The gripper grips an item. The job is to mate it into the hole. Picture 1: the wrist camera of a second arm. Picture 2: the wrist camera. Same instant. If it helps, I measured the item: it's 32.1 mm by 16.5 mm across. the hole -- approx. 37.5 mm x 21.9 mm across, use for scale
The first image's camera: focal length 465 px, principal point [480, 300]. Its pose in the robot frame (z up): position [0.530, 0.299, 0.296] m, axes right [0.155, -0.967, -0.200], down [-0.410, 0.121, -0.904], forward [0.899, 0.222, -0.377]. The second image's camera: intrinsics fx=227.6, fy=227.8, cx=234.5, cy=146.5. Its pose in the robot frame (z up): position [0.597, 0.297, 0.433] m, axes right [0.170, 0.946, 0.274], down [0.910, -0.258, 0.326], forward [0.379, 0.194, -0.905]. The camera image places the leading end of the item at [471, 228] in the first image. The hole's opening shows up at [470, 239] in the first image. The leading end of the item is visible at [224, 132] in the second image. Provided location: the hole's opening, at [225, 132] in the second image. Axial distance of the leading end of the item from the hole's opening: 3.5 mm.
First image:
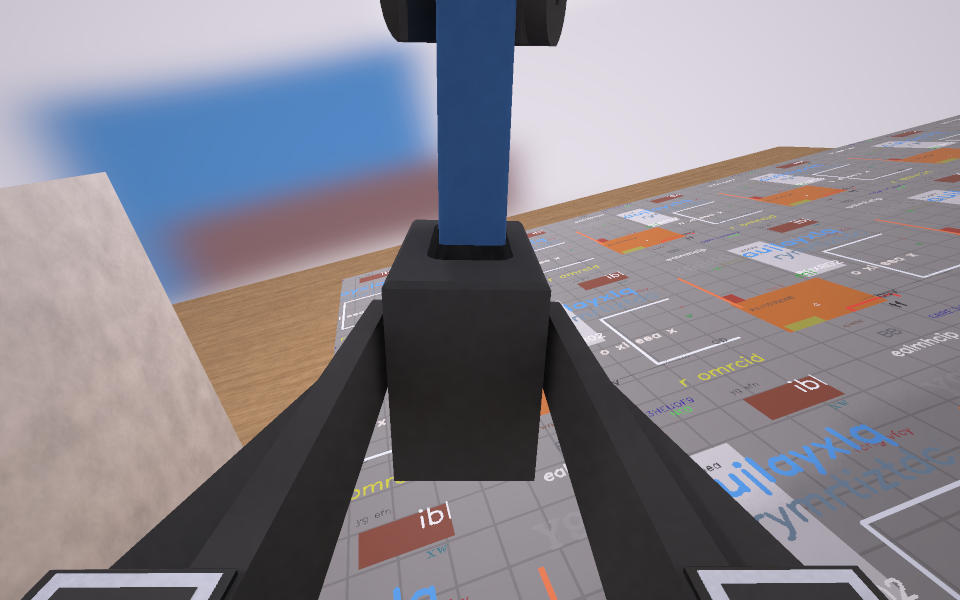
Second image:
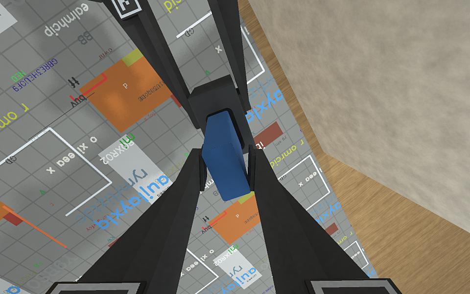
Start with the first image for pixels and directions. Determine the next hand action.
It's lined up and straight, so slide it straight in.
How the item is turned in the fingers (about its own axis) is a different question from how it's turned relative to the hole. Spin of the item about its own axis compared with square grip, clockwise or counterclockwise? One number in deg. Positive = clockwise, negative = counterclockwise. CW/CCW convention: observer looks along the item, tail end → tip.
-21
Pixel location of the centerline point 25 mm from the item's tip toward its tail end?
[473, 132]
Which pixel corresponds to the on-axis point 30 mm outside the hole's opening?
[471, 126]
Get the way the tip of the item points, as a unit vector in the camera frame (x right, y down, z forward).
[-0.02, 0.92, 0.40]
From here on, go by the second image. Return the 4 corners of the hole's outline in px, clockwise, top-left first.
[203, 116], [230, 106], [246, 148], [221, 157]
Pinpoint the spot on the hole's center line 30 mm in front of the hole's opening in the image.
[227, 147]
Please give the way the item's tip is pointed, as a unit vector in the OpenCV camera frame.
[-0.06, -0.40, 0.92]
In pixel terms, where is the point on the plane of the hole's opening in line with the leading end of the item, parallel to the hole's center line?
[224, 131]
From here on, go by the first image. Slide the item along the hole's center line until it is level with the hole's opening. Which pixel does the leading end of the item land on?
[471, 240]
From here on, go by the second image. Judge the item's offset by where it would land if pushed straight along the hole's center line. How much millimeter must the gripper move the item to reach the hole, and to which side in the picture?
0.9 mm to the right
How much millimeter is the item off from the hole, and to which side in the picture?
0.9 mm to the left
